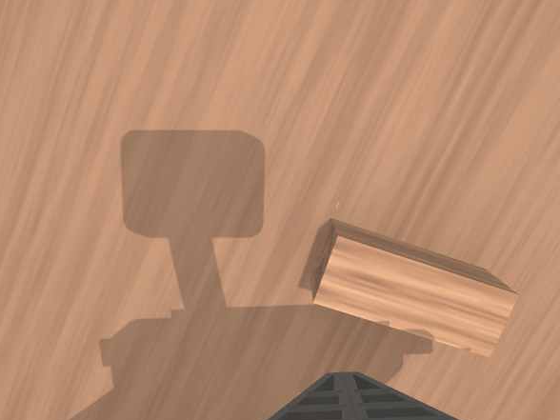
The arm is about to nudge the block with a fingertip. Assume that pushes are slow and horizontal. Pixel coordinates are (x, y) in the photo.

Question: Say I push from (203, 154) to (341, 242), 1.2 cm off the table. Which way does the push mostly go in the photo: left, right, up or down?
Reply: right

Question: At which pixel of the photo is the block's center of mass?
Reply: (406, 284)

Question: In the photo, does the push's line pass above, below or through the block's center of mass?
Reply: Through it

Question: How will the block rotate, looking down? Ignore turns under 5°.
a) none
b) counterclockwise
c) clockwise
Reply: a
